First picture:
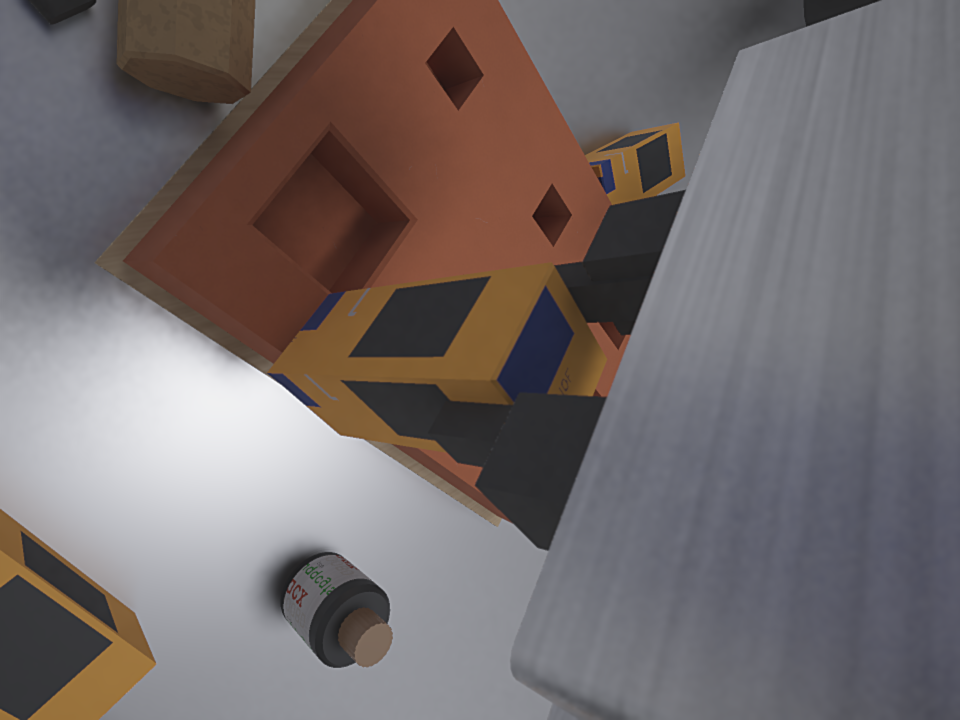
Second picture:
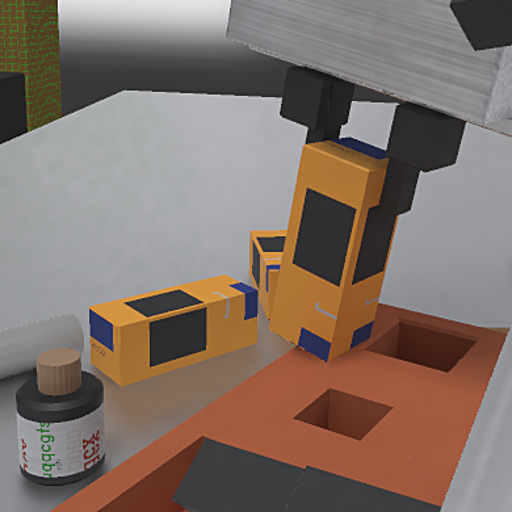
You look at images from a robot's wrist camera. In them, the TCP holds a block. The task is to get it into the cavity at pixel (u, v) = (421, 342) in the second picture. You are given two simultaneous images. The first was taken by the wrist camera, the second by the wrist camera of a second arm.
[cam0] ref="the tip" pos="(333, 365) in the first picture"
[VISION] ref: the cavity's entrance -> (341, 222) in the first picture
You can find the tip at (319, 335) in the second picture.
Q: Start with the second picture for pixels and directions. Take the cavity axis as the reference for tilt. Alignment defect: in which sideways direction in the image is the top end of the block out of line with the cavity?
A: Right

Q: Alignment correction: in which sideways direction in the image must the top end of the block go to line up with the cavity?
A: Left

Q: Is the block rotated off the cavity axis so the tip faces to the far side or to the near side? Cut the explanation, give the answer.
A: Far side

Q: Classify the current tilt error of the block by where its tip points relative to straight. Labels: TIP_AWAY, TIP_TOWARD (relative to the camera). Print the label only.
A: TIP_AWAY

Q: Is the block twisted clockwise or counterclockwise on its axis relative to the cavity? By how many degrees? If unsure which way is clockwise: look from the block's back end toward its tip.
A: Clockwise, 7°

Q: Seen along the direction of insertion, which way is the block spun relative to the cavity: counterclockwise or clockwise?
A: It's spun clockwise.

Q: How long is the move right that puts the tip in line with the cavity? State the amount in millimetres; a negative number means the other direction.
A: 43

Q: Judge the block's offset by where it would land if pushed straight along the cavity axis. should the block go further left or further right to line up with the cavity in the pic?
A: further right

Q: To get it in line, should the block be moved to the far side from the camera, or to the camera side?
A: To the far side from the camera, 6 mm.

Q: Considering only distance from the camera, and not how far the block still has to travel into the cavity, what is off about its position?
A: It is too close to the camera

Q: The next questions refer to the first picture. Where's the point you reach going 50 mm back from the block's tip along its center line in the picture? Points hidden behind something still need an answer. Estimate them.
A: (449, 366)

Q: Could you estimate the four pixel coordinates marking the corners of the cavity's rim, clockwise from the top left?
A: (331, 129), (412, 219), (351, 308), (254, 224)

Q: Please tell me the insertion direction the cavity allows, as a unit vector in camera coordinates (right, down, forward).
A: [-0.67, -0.14, 0.73]

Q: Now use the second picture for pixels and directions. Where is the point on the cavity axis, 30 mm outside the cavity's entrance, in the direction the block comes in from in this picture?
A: (426, 276)

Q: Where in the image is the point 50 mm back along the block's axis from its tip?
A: (342, 227)

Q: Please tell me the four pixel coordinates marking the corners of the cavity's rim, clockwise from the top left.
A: (362, 347), (399, 318), (477, 338), (446, 370)

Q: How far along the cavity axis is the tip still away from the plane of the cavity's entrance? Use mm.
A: 3 mm

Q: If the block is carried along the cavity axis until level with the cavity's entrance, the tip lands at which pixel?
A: (319, 341)

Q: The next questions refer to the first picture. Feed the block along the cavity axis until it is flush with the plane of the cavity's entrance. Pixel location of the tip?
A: (328, 364)

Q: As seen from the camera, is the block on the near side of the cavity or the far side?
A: near

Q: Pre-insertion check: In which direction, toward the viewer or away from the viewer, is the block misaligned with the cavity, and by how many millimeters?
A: Toward the viewer, 1 mm
